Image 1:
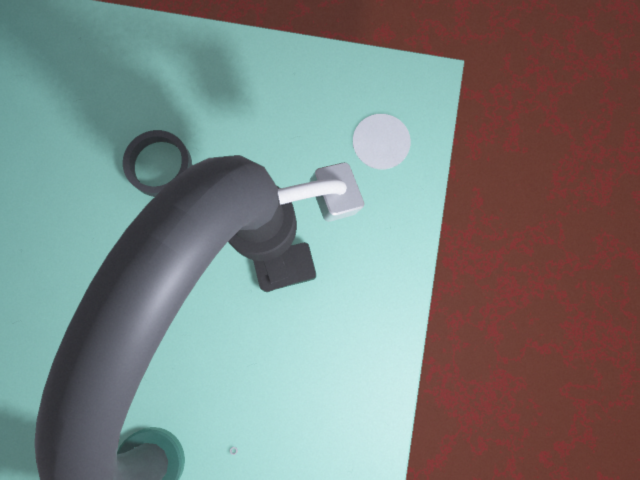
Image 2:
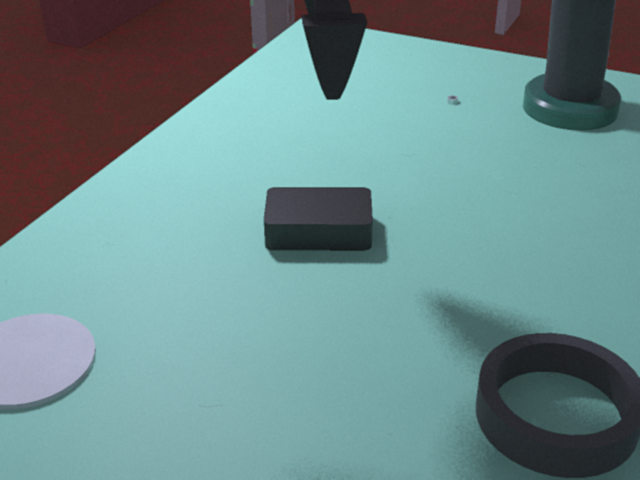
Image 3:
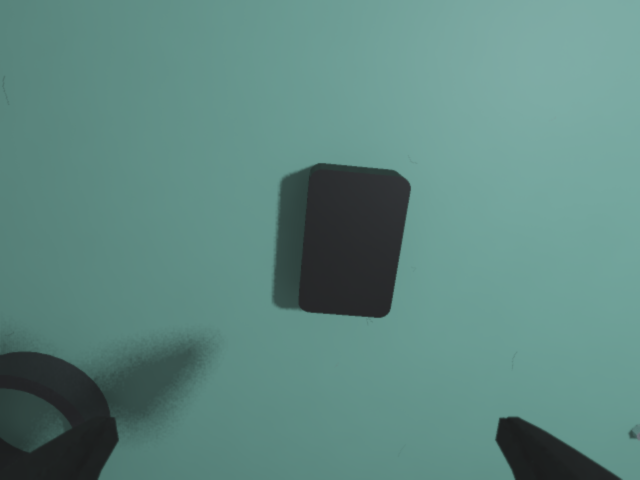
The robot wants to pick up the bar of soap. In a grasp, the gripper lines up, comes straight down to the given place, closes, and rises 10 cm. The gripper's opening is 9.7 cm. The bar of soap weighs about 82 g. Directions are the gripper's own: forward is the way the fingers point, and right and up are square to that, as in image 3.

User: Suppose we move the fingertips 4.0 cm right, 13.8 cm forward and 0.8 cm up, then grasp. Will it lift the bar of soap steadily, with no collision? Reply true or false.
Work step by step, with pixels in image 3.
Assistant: Open fingertips: [296, 235] and [465, 237]
Their height above the table: 1.0 cm
Way in: clear.
The fingers overlap it by 1.4 cm from their tips.
Width at the pads: 5.2 cm
Once gripped, the pads press on it about 5° from head-on.
Weight: about 82 g
Center of mass: [350, 241], 0.2 cm horizontally from the middle of where it's gripped
The pads can hold that.
Answer: true
